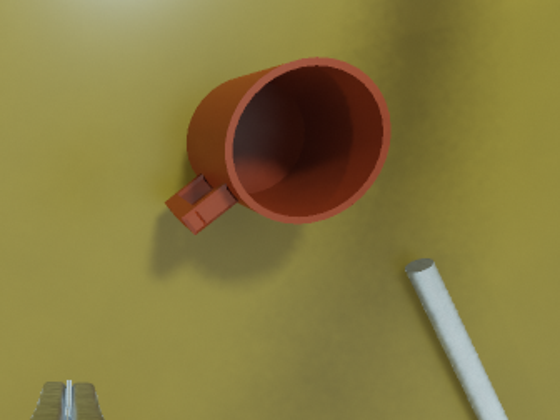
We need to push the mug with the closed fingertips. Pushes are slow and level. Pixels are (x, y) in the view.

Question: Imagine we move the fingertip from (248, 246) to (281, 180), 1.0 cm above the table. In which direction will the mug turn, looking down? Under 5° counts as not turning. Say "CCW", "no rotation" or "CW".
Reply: CCW
